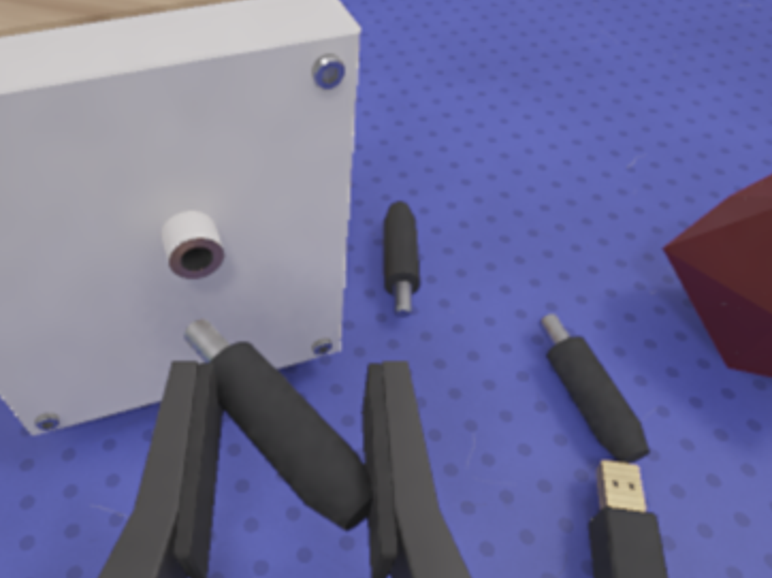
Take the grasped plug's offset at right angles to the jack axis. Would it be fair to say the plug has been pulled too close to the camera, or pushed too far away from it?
pushed
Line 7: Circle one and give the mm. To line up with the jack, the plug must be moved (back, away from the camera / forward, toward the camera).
Forward, toward the camera, 7 mm
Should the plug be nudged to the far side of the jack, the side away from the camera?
No
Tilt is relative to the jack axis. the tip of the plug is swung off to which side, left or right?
left
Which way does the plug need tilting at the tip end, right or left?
Right
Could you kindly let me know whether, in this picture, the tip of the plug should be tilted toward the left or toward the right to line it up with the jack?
The tip should be tilted toward the right.
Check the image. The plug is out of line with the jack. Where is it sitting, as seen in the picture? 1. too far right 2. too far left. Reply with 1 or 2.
2
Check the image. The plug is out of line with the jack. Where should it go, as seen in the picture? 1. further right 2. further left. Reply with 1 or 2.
1
